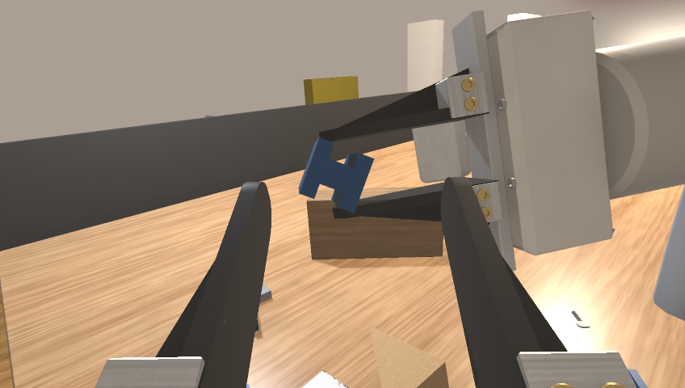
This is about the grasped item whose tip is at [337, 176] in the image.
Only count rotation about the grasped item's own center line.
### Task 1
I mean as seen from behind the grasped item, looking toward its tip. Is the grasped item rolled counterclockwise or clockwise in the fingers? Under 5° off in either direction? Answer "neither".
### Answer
Counterclockwise
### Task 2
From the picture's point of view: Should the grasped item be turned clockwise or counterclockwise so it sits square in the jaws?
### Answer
Counterclockwise
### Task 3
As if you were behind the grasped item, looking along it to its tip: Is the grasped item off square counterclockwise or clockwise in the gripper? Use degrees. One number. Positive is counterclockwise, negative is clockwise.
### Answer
30
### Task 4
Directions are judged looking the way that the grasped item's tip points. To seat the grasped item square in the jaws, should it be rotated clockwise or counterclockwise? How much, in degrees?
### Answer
30° clockwise
